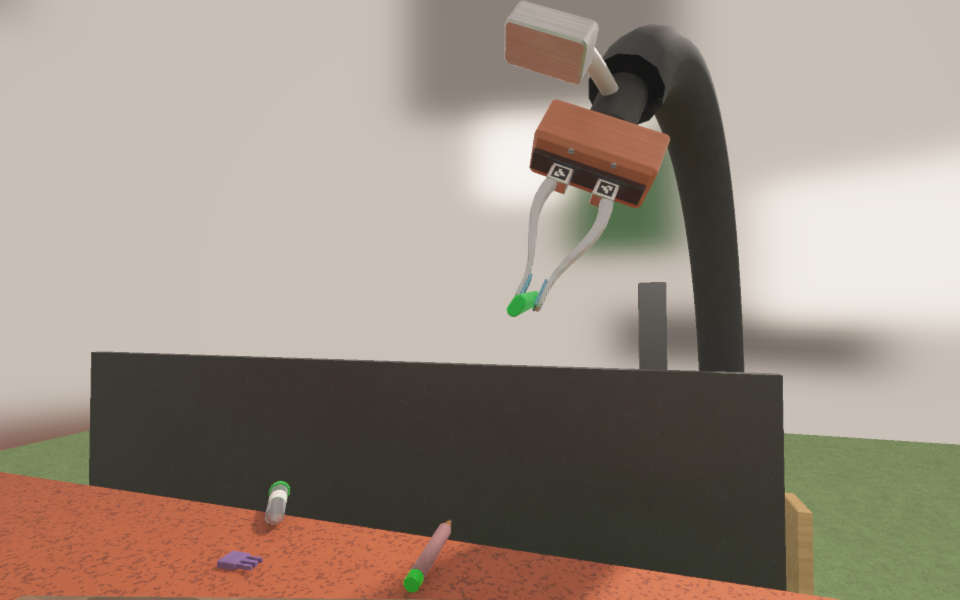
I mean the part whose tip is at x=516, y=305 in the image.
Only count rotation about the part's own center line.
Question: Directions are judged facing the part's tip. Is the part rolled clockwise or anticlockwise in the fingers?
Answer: clockwise

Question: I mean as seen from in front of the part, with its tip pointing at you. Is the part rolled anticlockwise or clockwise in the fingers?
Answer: clockwise

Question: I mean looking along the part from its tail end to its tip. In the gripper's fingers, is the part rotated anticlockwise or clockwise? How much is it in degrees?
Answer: anticlockwise, 12.1°

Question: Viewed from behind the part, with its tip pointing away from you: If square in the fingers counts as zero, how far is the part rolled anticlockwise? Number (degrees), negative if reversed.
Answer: 12.1
